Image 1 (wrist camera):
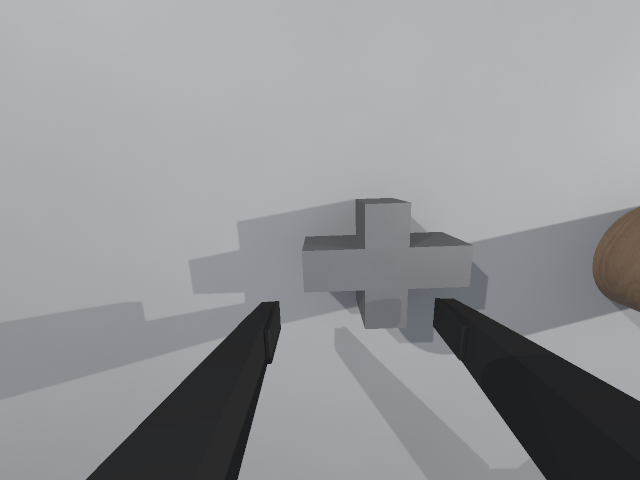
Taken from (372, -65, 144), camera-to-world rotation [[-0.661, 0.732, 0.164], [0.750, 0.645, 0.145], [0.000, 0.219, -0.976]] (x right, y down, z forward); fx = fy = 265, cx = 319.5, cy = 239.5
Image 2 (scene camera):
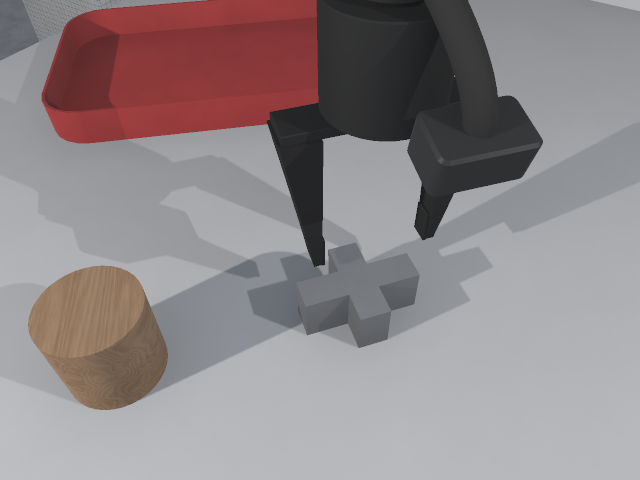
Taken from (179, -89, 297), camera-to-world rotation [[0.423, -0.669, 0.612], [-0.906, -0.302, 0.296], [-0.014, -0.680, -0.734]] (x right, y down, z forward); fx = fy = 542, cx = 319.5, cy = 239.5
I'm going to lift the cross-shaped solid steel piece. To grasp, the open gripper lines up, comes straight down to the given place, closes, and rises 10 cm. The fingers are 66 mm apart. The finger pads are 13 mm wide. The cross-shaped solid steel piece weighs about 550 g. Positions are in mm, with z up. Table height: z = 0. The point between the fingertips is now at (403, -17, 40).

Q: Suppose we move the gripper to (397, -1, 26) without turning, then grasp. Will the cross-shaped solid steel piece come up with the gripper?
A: Yes.

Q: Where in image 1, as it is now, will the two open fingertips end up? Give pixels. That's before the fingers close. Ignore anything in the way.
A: (317, 311) and (453, 309)

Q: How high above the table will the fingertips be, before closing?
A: 26 mm

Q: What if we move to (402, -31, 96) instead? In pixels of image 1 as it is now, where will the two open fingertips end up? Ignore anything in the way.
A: (193, 400) and (501, 394)

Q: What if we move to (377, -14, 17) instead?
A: (324, 259) and (456, 256)

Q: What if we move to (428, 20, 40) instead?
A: (306, 398) and (447, 395)

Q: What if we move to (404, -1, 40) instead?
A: (306, 336) and (456, 333)
